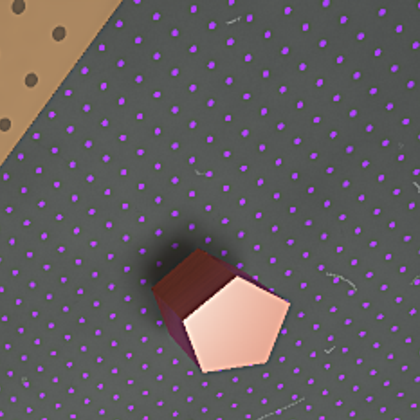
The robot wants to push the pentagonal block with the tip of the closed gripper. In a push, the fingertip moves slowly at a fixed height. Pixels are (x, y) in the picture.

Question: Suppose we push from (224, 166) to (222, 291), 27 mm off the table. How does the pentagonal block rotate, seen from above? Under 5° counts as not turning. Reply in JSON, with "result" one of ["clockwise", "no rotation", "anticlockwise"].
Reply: {"result": "no rotation"}
